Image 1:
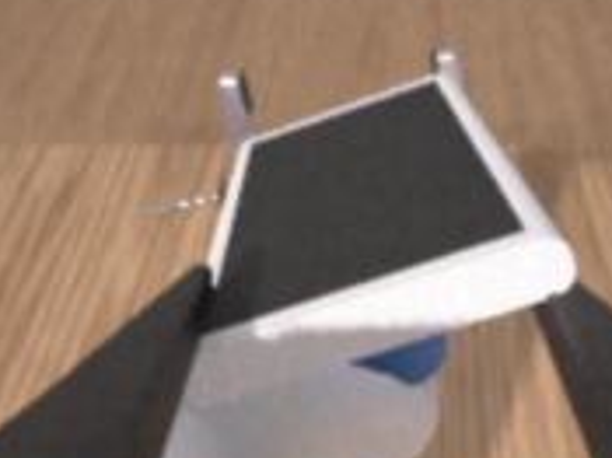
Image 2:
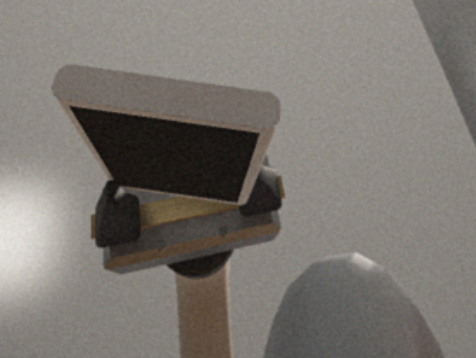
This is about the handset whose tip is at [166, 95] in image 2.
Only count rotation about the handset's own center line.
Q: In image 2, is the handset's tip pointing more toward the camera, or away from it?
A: Toward
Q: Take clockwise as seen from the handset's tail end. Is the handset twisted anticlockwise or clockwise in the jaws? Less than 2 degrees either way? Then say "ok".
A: Anticlockwise
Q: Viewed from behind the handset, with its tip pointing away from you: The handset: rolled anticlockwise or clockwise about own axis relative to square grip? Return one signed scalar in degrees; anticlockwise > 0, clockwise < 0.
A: +17.1
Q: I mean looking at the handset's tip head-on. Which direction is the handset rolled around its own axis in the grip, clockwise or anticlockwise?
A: Clockwise
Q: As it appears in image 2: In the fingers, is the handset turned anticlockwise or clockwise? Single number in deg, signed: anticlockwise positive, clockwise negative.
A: -17.1
